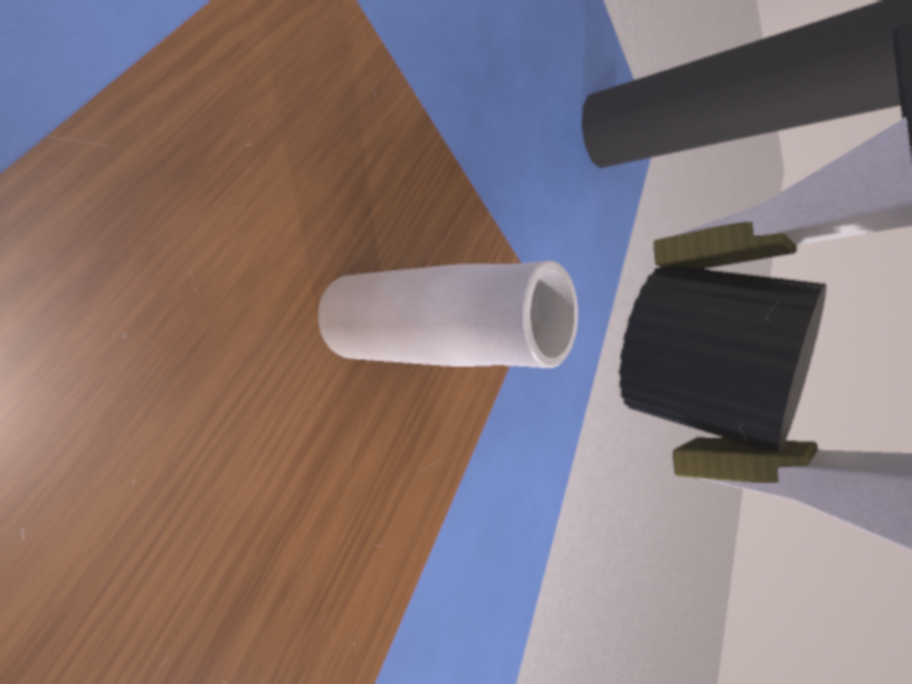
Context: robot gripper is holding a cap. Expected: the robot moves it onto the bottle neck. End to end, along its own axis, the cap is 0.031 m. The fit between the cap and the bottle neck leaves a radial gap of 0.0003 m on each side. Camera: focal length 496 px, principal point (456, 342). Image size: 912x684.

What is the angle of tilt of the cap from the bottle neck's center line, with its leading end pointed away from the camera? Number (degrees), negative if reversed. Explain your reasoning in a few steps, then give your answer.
If it were straight, the cap would be seen about 71° from end-on
It's seen about 73° from end-on
Its tail end leans 73 - 71 = 2° further from the camera, so its leading end points nearer to the camera
Answer: -2

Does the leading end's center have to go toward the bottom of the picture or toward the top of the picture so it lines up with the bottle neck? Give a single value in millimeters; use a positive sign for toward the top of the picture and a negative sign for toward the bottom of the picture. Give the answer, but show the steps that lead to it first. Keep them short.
Leading end at (650, 338), bottle neck at (553, 314)
Gap along the axis ≈ 29.5 mm
Pushed straight on, it lands at (544, 336)
Its miss has a component of 21.6 px toward the bottom of the picture
Scale that way ≈ 3.51 px/mm
Offset = 21.6 / 3.51 = 6.2 mm
Answer: +6.2

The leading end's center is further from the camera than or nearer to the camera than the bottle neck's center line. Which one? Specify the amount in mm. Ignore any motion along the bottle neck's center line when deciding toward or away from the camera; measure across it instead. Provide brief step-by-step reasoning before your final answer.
Leading end at (650, 338), bottle neck at (553, 314)
Gap along the axis ≈ 29.5 mm
Pushed straight on, it lands at (544, 336)
Its miss has a component of 9.5 px nearer to the camera
Scale that way ≈ 1.79 px/mm
Offset = 9.5 / 1.79 = 5.3 mm
Answer: 5.3 mm nearer

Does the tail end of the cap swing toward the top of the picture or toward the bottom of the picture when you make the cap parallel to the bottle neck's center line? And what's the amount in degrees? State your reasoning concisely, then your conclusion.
Leading end at (650, 338)
30 mm back along its center line: (796, 368)
If it were straight, that would be at (799, 341)
The difference has a component of 28.1 px toward the bottom of the picture
At about 4.89 px/mm, that's 28.1 / 4.89 = 5.7 mm
Its tail end leans asin(5.7 / 30) = 11° that way, so its leading end points toward the top of the picture
Answer: 11° up
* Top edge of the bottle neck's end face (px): (554, 262)
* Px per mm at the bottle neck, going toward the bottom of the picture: 3.5
